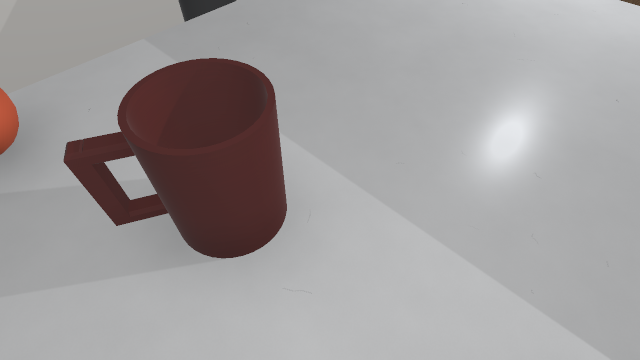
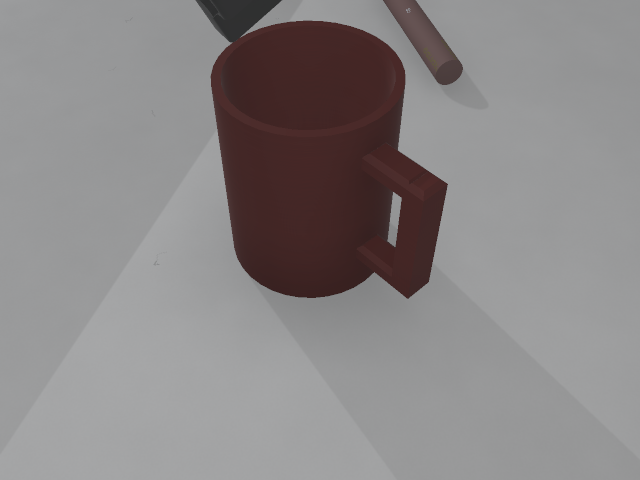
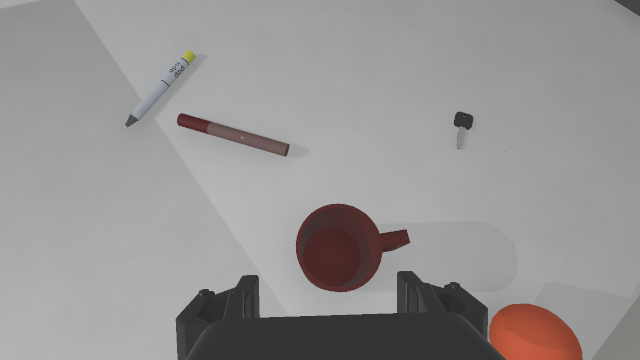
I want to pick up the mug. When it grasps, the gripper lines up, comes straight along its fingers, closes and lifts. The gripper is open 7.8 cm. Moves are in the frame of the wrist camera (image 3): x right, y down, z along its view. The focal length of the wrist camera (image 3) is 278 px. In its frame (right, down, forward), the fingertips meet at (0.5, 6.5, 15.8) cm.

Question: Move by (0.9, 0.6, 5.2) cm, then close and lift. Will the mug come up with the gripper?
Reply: No

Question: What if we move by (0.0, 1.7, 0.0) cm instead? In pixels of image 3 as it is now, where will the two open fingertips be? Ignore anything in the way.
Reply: (259, 327) and (396, 322)

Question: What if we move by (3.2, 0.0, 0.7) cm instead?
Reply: (316, 291) and (447, 288)

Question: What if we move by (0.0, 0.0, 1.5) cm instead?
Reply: (264, 286) and (390, 283)
